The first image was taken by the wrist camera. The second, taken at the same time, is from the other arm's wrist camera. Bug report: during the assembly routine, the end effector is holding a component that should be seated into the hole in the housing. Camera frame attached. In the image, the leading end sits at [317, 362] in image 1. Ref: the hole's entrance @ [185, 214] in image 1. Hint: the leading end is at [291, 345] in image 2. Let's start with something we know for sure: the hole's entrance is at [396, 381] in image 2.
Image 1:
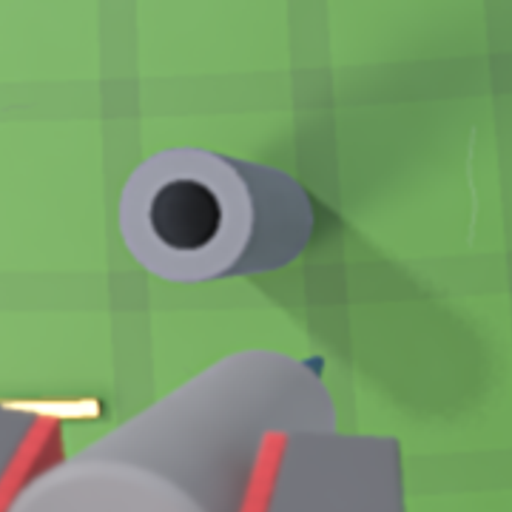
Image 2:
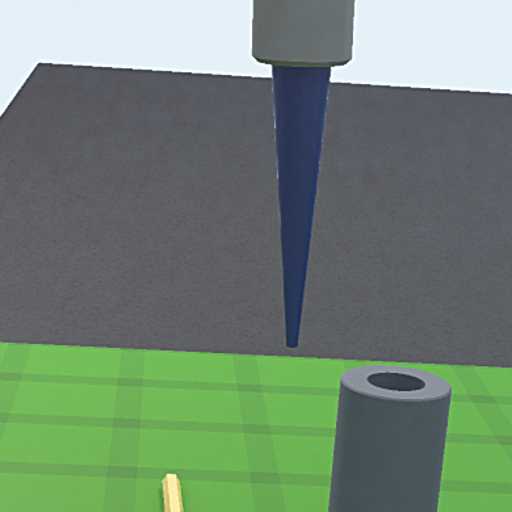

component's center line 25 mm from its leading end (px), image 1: [296, 384]
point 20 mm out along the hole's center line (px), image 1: [157, 213]
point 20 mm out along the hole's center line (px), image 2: [405, 292]
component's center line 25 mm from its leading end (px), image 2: [296, 221]
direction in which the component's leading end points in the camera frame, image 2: [-0.03, 0.94, 0.33]
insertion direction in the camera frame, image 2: [-0.07, 0.95, 0.32]
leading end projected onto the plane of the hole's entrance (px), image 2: [286, 411]
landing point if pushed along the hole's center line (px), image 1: [328, 355]
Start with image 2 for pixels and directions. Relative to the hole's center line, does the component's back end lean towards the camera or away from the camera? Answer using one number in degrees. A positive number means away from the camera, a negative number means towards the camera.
-1
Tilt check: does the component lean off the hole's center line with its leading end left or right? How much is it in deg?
3° right
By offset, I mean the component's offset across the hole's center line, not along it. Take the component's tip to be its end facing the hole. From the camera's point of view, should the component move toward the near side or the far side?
Toward the far side.
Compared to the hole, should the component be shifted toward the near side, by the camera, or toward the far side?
Toward the far side, 27 mm.
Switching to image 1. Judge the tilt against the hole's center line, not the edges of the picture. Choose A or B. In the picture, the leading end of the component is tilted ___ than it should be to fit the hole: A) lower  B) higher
B
